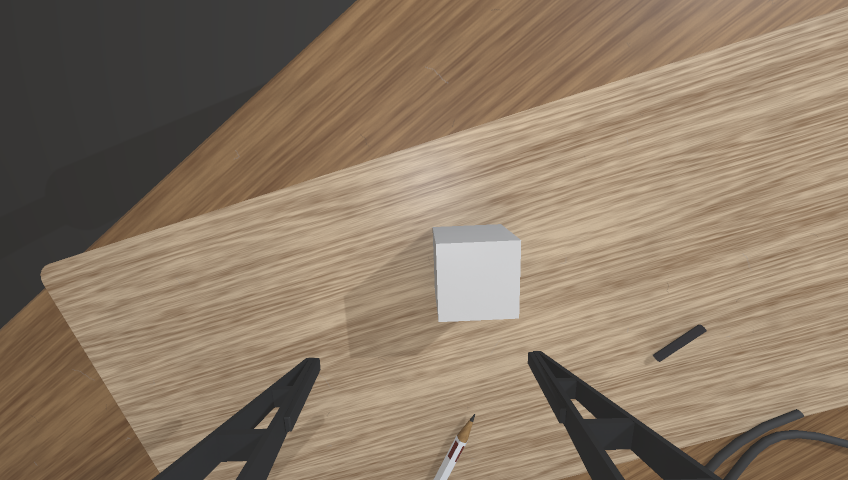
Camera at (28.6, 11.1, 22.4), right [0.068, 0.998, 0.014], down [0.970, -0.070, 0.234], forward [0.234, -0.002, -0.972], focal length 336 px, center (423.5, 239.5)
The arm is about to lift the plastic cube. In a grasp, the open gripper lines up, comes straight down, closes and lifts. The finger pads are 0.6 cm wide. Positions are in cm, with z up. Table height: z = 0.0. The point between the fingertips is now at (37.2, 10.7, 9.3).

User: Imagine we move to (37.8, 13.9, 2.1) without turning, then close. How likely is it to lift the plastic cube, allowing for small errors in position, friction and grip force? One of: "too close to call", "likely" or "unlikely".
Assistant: too close to call
